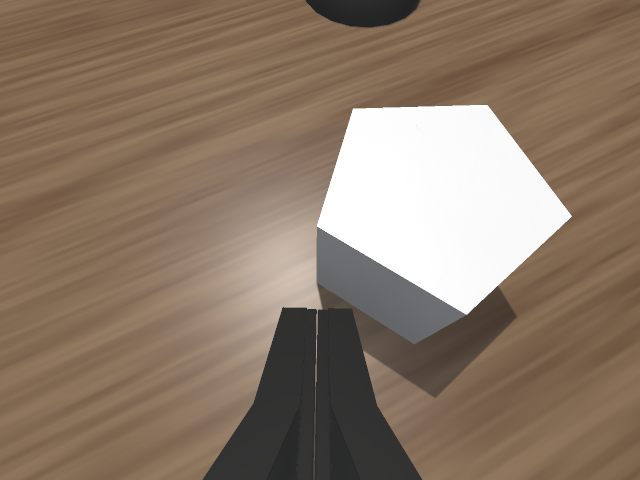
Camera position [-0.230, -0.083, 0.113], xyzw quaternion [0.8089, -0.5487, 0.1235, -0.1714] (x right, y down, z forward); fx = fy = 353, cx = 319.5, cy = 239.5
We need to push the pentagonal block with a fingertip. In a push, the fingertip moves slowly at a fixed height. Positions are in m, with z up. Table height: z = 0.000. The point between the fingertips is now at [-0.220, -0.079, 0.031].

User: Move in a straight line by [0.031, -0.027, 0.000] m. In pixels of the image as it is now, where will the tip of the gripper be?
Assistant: [465, 268]

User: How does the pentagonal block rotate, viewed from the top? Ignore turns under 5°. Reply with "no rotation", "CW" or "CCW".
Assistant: CCW
